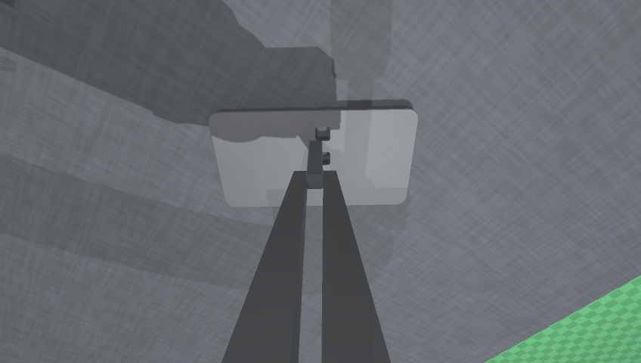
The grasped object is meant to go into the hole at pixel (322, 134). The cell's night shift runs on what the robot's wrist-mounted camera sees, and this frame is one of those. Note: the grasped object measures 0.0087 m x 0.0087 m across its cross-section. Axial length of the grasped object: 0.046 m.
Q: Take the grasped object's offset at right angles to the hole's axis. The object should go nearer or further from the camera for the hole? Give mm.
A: Nearer, 8.4 mm.
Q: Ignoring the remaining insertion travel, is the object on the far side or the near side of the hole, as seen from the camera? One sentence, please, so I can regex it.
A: It is on the far side.
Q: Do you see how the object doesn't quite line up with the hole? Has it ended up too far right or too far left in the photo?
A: It's ended up too far left.
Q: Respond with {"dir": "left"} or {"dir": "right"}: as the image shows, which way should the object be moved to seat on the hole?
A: {"dir": "right"}
